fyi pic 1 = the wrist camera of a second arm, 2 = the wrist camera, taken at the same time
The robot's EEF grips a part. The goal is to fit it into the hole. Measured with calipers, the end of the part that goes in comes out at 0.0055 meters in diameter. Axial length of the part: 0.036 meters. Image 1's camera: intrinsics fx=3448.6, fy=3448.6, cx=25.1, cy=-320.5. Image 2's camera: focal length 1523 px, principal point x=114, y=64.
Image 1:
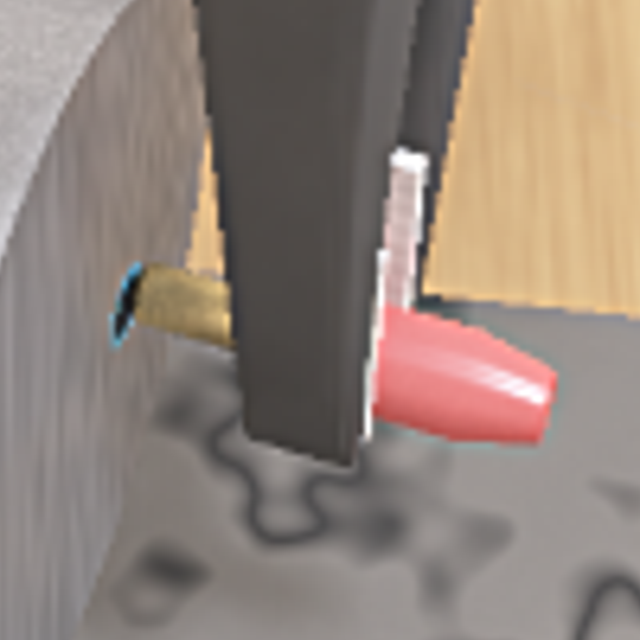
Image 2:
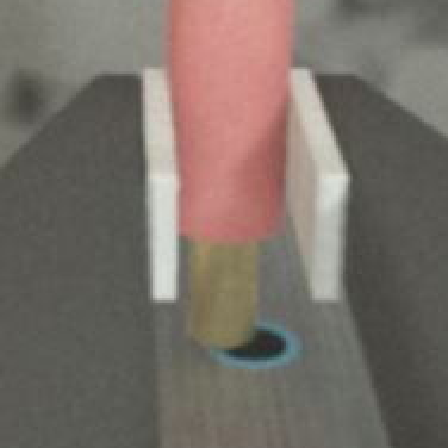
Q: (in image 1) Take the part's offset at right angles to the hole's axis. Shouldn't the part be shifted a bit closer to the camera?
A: Yes
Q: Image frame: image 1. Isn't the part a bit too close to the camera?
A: No
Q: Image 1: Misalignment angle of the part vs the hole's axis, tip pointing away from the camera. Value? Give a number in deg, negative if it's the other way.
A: 0
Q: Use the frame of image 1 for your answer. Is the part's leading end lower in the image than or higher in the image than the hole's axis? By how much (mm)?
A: 1.5 mm higher
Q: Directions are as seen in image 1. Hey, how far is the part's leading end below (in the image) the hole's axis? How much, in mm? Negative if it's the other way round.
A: -1.5
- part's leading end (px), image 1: x=137, y=289
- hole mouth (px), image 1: x=125, y=305
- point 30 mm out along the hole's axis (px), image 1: x=467, y=405
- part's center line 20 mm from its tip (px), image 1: x=361, y=354
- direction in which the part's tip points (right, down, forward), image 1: [-0.93, -0.22, 0.29]
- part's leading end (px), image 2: x=221, y=339
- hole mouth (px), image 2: x=252, y=344
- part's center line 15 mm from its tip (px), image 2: x=226, y=171
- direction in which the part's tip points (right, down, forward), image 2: [0.00, 0.94, 0.33]
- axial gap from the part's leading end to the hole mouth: 0.2 mm
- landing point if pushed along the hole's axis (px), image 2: x=221, y=341
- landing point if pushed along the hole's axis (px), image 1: x=135, y=289
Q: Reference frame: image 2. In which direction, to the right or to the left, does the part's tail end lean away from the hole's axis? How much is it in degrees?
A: 0°
